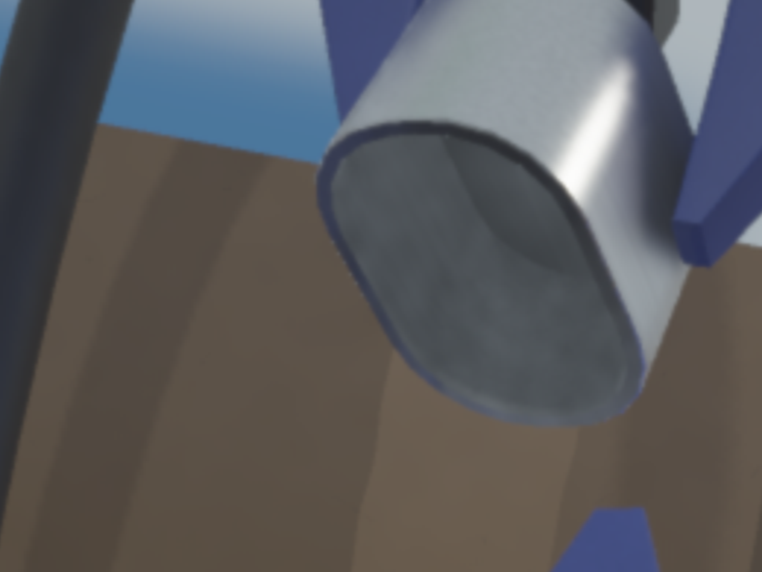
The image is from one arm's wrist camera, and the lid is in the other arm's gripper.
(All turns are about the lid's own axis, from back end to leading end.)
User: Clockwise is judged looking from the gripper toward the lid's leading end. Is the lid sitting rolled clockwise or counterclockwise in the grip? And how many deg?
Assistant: clockwise, 17 degrees

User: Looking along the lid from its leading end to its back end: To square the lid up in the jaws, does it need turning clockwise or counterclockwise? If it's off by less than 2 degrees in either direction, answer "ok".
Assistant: clockwise

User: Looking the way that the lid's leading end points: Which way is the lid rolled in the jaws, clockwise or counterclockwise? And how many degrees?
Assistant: clockwise, 17 degrees
